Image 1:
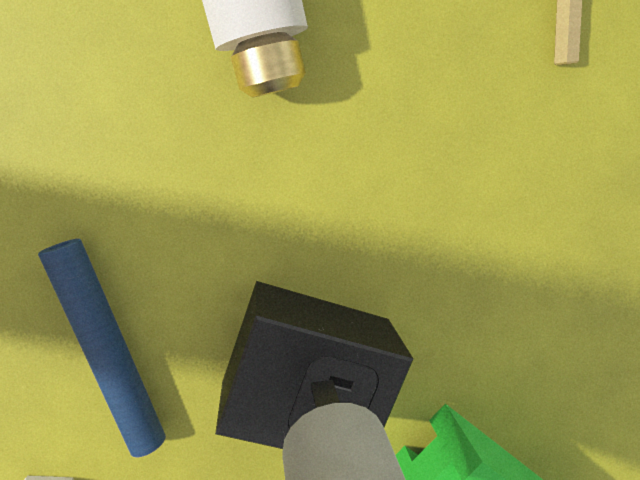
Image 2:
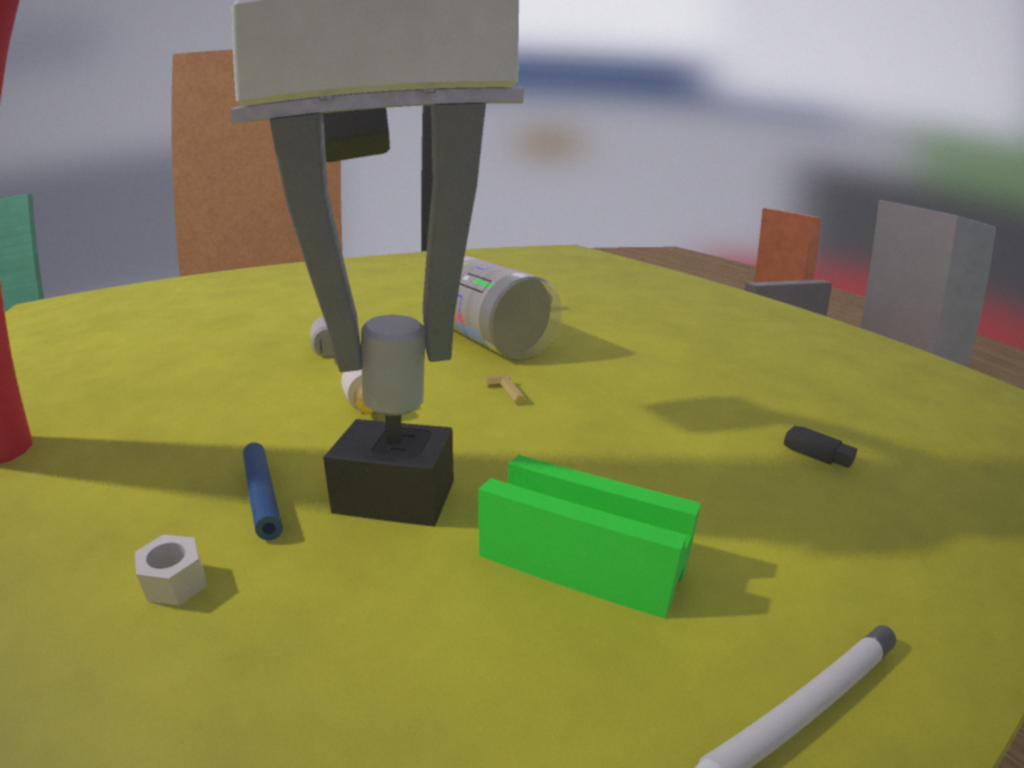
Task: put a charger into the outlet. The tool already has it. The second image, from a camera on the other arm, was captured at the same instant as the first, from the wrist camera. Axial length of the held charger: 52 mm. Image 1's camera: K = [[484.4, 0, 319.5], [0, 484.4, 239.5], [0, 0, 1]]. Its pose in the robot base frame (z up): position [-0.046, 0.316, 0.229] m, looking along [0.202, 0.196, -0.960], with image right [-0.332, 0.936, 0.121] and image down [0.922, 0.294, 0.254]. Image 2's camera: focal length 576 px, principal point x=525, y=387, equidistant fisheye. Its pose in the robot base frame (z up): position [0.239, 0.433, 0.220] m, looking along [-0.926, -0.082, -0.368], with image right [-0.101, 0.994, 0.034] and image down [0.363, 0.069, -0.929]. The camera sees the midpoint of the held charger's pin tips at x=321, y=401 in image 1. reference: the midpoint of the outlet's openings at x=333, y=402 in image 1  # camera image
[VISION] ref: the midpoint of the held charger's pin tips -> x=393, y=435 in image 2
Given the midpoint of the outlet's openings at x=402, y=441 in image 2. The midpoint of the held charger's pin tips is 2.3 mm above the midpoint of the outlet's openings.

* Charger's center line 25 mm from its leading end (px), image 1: x=339, y=468
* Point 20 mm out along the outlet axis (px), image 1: x=345, y=447
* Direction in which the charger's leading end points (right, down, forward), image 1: [-0.17, -0.33, 0.93]
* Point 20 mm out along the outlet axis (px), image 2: x=399, y=399
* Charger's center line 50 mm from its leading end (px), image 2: x=393, y=327
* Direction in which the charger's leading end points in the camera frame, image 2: [-0.10, 0.90, 0.43]
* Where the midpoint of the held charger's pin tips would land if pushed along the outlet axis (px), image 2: x=393, y=440
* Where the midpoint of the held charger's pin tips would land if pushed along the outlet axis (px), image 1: x=320, y=396
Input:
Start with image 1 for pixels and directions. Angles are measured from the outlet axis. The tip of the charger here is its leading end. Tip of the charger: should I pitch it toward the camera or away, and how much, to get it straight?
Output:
Away, 5°
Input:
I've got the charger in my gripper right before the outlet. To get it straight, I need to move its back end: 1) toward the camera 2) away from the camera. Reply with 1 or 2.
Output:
1
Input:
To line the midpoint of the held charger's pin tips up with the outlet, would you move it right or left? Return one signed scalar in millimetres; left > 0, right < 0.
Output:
-3.2
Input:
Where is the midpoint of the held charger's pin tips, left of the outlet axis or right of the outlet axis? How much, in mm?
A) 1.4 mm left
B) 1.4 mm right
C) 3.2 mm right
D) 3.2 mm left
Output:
D
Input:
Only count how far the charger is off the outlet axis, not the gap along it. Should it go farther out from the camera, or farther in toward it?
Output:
Farther out from the camera, 2.8 mm.
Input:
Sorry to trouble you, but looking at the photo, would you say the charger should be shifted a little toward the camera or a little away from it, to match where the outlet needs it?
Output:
away
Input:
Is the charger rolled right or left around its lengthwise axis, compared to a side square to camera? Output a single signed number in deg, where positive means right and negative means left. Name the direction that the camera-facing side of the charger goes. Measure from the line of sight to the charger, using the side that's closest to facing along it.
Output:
11
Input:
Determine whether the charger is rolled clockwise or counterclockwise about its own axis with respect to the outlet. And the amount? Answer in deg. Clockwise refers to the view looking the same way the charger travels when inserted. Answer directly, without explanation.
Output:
Counterclockwise, 21°
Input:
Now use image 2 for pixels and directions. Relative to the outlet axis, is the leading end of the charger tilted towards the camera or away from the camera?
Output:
Away
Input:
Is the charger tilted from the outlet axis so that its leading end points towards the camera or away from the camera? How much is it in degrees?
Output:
Away, 5°
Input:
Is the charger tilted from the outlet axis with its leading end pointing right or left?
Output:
Left
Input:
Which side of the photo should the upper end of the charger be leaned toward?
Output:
The left.
